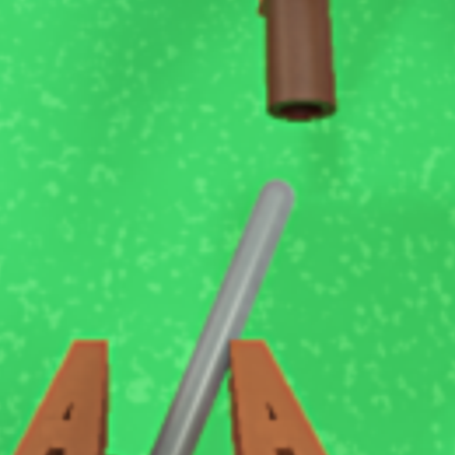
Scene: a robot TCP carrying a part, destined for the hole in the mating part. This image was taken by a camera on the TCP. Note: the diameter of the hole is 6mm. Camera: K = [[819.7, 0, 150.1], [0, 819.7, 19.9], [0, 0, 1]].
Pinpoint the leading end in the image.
(283, 181)
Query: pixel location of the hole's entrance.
(301, 111)
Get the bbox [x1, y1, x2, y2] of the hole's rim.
[279, 103, 323, 118]
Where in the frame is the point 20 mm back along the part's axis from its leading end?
(225, 322)
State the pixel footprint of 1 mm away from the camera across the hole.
2.4
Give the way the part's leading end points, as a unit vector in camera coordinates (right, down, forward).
[0.43, -0.82, 0.38]
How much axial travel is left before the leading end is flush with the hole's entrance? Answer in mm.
9.6 mm
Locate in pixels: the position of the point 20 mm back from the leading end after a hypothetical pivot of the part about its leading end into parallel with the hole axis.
(288, 338)
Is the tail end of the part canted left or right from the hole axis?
Left
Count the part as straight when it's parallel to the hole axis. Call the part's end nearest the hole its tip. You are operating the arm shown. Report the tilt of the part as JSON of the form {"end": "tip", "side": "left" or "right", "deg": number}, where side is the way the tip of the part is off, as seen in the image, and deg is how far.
{"end": "tip", "side": "right", "deg": 23.1}
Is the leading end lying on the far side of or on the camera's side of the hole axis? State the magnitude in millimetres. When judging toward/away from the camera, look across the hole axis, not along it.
1.4 mm to the far side
